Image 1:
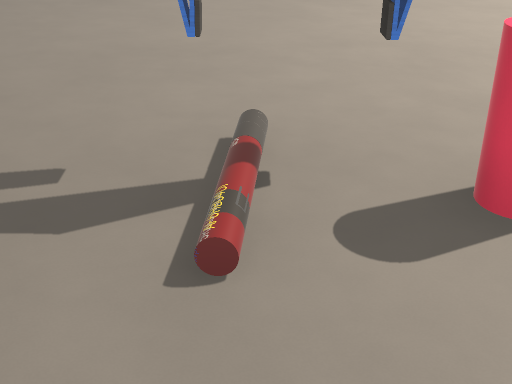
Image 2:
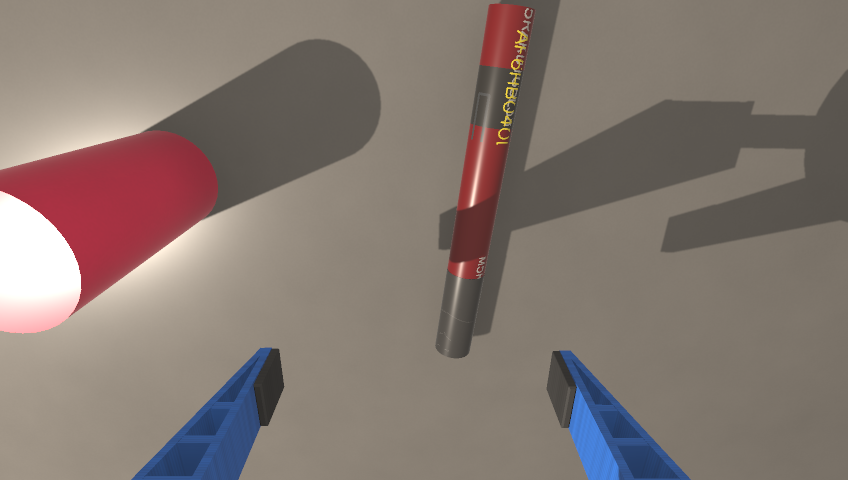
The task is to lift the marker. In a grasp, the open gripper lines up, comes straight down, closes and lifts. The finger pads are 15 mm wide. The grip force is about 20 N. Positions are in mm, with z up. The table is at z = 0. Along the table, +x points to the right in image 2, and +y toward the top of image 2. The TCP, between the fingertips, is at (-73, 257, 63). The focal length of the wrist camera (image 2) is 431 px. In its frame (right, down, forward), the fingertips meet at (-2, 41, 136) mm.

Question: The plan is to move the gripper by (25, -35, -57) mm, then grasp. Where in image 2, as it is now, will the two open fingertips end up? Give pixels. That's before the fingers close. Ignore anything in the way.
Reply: (380, 347) and (559, 349)

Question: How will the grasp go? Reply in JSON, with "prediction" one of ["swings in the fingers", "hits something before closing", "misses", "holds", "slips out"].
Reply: {"prediction": "holds"}

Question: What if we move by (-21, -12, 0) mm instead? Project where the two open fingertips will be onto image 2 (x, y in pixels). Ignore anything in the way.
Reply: (222, 399) and (481, 400)

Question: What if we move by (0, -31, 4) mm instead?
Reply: (290, 452) and (541, 453)
